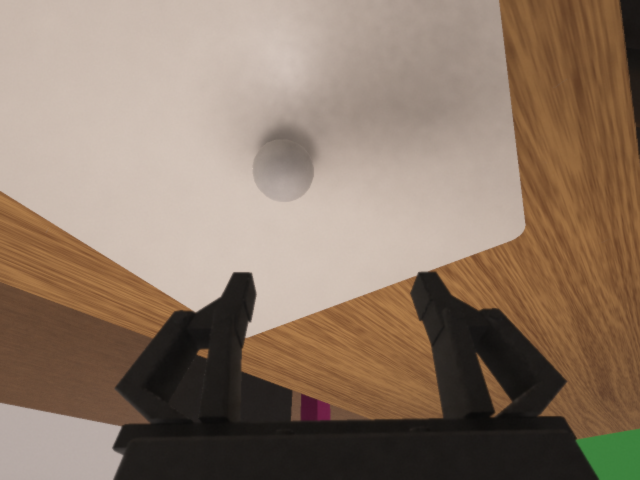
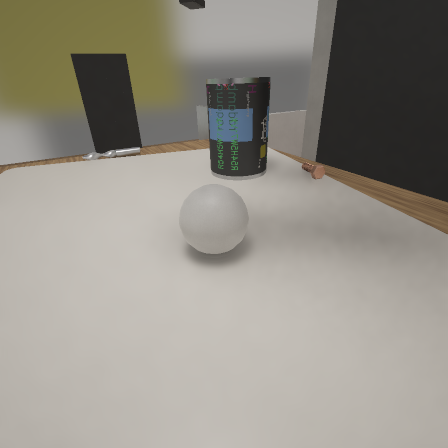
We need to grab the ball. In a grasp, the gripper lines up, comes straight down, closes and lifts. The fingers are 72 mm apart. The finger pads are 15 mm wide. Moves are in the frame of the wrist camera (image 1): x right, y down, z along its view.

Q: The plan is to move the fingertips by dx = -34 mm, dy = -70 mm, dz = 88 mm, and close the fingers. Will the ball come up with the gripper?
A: Yes

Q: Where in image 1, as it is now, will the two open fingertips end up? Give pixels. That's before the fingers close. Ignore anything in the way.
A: (238, 174) and (330, 175)

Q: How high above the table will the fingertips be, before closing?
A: 30 mm
